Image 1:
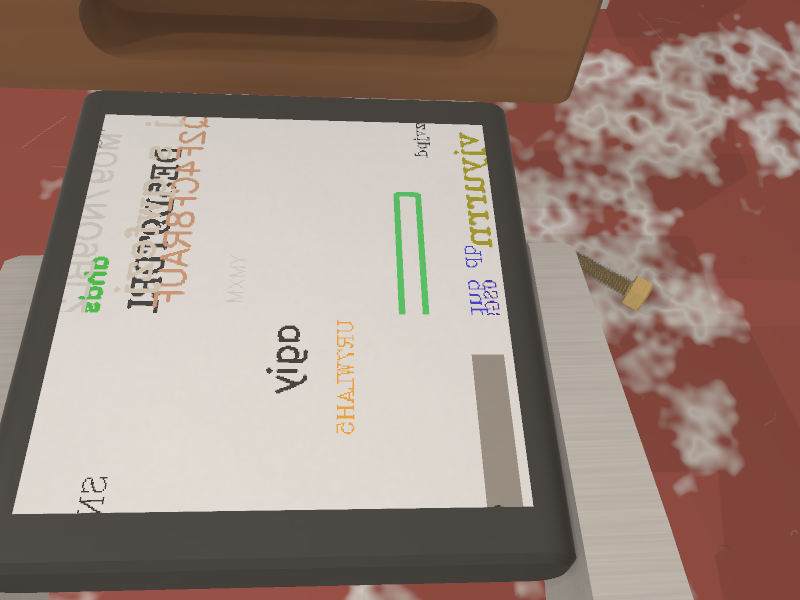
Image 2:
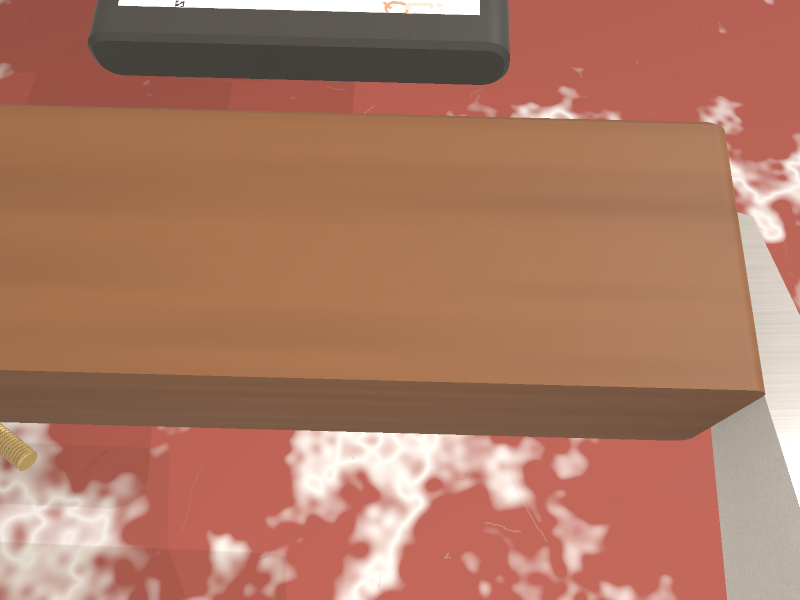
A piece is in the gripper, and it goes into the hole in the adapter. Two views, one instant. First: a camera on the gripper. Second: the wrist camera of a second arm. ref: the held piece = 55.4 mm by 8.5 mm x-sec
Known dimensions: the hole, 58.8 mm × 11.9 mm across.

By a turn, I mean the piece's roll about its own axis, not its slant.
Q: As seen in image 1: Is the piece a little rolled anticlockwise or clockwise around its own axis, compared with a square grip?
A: clockwise
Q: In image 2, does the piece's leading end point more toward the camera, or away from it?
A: toward
